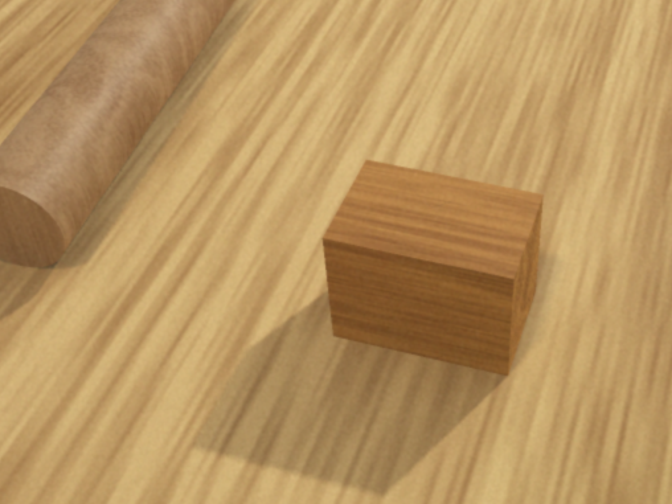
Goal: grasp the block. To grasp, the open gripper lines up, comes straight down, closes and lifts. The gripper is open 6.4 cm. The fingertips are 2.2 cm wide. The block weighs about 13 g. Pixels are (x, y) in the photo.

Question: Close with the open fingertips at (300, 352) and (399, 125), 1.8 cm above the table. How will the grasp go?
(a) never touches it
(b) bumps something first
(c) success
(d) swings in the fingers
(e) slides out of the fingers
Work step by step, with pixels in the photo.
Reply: Way in: clear.
The fingers overlap it by 0.8 cm from their tips.
Width at the pads: 2.2 cm
Once gripped, the pads press on it head-on.
Weight: about 13 g
Center of mass: (436, 266), 1.3 cm horizontally from the middle of where it's gripped
The pads can hold that.
Answer: c
